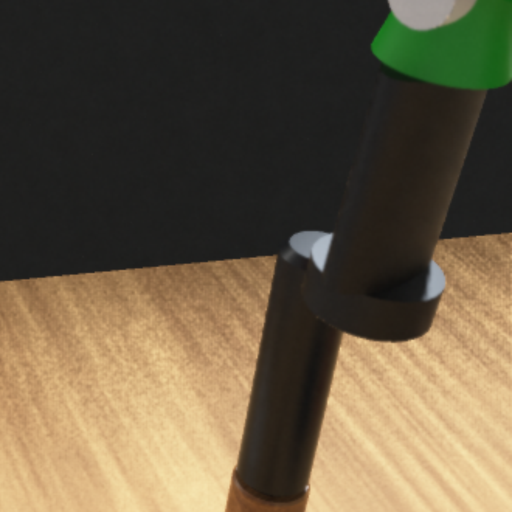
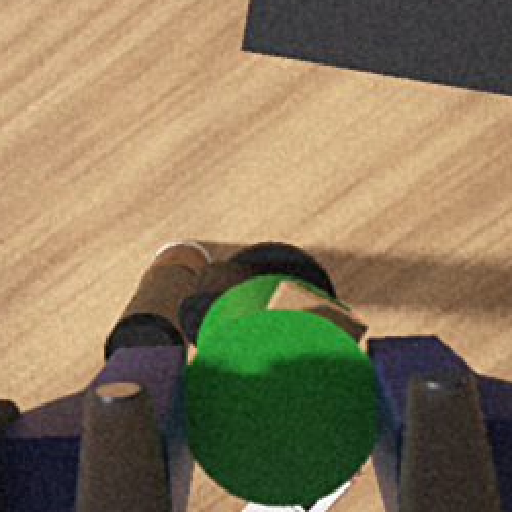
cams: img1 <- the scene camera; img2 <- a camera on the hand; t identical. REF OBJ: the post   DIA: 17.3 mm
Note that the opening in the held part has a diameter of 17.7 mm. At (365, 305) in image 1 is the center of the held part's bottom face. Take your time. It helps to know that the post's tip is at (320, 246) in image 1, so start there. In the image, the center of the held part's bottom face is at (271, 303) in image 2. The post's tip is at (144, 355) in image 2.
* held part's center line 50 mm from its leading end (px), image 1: (438, 66)
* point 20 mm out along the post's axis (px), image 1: (338, 162)
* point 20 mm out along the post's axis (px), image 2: (132, 383)
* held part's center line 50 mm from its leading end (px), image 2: (275, 353)
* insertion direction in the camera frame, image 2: [0.05, -0.13, 0.99]
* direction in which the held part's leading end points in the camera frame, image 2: [0.05, -0.07, 1.00]
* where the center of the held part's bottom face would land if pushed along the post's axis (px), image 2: (271, 300)
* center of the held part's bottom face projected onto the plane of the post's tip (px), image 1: (362, 319)

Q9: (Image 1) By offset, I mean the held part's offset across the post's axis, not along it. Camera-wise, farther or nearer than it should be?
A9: Nearer

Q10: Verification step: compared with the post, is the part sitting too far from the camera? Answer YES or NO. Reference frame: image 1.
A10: NO

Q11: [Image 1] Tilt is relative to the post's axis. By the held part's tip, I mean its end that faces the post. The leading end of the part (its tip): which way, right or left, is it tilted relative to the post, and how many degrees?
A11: Left, 3°

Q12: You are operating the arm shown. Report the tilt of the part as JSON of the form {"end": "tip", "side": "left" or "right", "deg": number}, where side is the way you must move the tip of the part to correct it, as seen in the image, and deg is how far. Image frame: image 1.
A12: {"end": "tip", "side": "right", "deg": 3}

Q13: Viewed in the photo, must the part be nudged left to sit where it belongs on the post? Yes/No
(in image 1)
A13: Yes

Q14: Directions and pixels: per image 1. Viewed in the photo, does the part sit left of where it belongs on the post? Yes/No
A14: No
